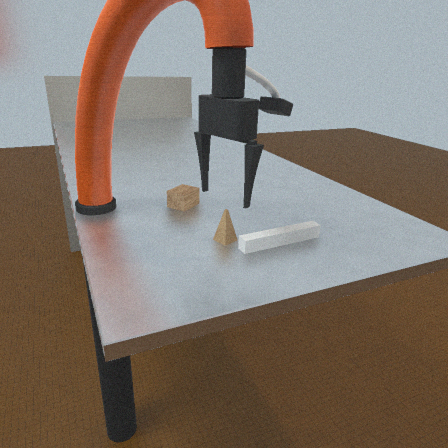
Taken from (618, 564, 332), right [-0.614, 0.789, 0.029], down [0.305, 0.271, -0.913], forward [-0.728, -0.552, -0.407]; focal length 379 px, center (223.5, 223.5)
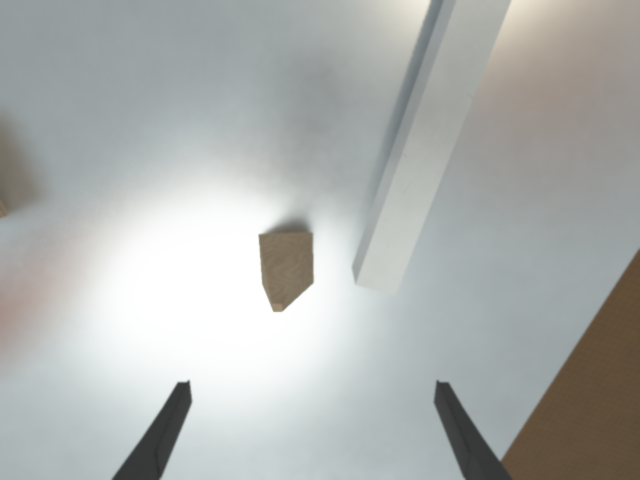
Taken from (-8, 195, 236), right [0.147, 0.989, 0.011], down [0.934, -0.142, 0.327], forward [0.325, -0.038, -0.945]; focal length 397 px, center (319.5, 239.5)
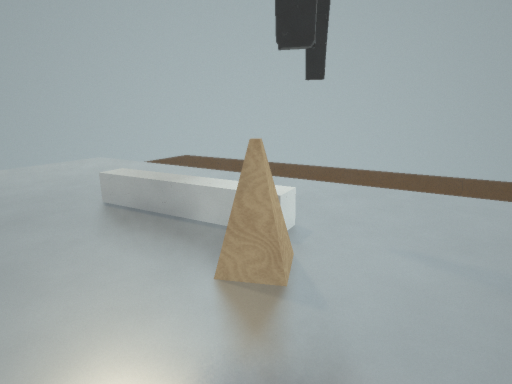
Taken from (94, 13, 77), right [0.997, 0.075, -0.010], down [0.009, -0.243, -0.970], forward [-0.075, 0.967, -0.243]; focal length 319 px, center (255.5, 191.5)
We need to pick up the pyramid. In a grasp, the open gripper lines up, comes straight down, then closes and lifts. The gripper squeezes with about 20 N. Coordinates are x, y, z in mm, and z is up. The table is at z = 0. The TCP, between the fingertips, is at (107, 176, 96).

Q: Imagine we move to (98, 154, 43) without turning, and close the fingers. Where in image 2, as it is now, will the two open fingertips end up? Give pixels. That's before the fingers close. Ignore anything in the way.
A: (175, 314) and (365, 315)

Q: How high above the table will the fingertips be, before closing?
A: 43 mm

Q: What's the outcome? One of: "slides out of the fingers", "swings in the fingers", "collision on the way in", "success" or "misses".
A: misses
